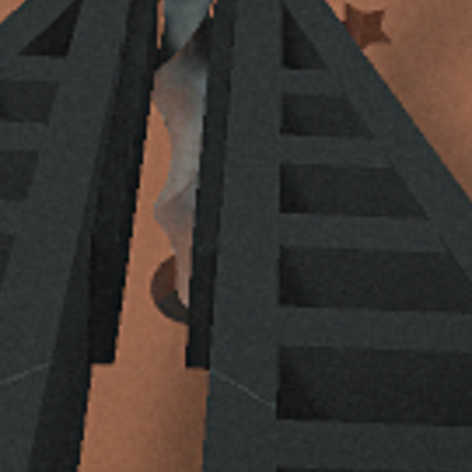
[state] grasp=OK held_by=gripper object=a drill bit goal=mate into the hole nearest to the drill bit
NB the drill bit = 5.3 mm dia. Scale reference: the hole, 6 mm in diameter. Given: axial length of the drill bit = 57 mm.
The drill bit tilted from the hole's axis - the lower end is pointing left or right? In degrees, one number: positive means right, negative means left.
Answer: 3
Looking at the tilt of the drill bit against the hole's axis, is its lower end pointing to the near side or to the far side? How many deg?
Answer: Near side, 6°
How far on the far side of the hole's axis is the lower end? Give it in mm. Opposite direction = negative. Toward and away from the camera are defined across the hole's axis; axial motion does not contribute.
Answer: -4
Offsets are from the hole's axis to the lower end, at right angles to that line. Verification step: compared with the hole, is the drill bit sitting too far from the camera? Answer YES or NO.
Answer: NO
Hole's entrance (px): (191, 287)
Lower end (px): (194, 274)
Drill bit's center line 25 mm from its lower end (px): (183, 34)
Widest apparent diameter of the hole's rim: 82 px
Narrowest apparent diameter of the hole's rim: 73 px
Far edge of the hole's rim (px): (193, 250)
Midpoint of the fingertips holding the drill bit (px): (187, 9)
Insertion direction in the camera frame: [-0.10, 0.65, 0.75]
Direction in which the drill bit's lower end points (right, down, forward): [-0.05, 0.73, 0.69]
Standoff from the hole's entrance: 9 mm
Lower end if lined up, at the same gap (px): (193, 226)
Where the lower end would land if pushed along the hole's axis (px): (192, 334)
